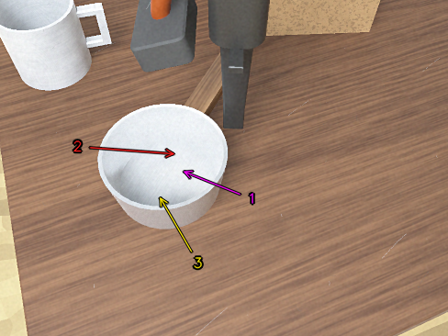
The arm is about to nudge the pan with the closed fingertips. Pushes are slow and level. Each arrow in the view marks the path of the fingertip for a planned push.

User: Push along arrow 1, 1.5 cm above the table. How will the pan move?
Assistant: It slides along with almost no turn.
